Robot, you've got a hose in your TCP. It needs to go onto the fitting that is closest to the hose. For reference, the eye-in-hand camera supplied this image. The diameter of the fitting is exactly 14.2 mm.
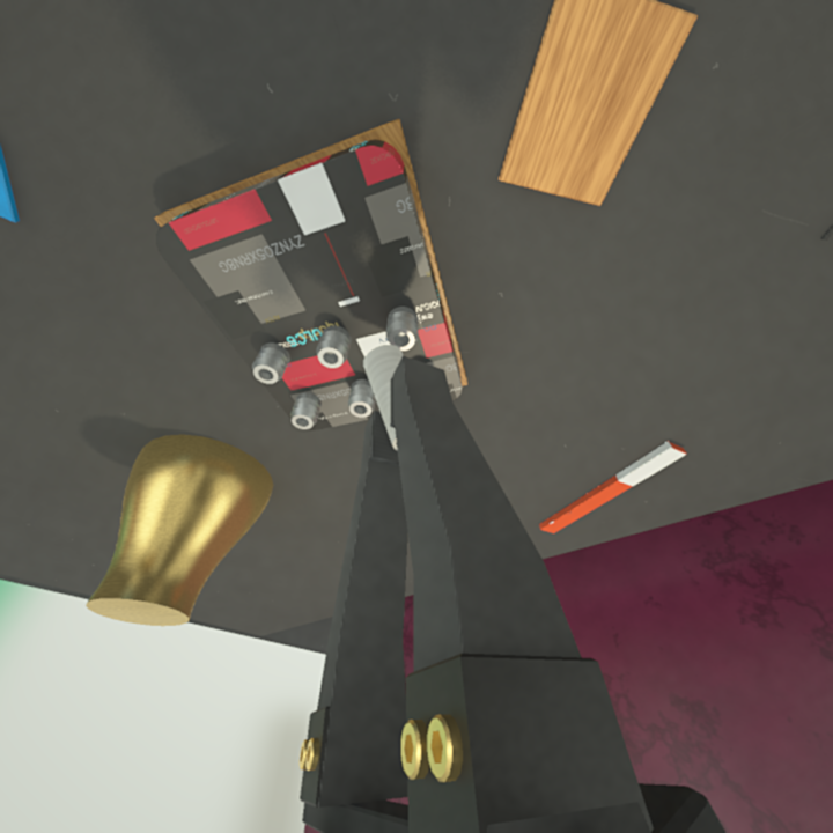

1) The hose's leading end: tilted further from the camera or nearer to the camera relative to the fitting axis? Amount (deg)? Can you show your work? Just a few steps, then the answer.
Leading end at (383, 359)
10 mm back along its center line: (390, 376)
If it were straight, that would be at (381, 374)
The difference has a component of 2.3 px further from the camera
At about 1.95 px/mm, that's 2.3 / 1.95 = 1.2 mm
Its tail end leans asin(1.2 / 10) = 7° that way, so its leading end points nearer to the camera
Final answer: Nearer, 7°
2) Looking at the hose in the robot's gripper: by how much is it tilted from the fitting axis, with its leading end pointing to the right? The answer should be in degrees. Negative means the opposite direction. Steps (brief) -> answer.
Leading end at (383, 359)
10 mm back along its center line: (390, 376)
If it were straight, that would be at (381, 374)
The difference has a component of 9.2 px to the right
At about 2.51 px/mm, that's 9.2 / 2.51 = 3.7 mm
Its tail end leans asin(3.7 / 10) = 22° that way, so its leading end points to the left
Final answer: -22
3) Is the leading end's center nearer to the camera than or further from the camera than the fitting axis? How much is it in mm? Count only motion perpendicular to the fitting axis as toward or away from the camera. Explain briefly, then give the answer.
Leading end at (383, 359), fitting at (401, 340)
Gap along the axis ≈ 9.6 mm
Pushed straight on, it lands at (384, 346)
Its miss has a component of 8.3 px further from the camera
Scale that way ≈ 1.95 px/mm
Offset = 8.3 / 1.95 = 4.3 mm
Final answer: Further, 4.3 mm
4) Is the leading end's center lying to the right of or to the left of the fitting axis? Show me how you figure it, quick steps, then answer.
Leading end at (383, 359), fitting at (401, 340)
Gap along the axis ≈ 9.6 mm
Pushed straight on, it lands at (384, 346)
Its miss has a component of 16.1 px to the left
Scale that way ≈ 2.32 px/mm
Offset = 16.1 / 2.32 = 6.9 mm
Final answer: Left
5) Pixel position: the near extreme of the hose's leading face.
(385, 344)
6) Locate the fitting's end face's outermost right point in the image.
(414, 341)
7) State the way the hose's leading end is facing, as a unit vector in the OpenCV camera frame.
[-0.33, -0.78, 0.53]
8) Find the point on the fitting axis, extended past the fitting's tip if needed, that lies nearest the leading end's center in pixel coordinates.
(400, 353)
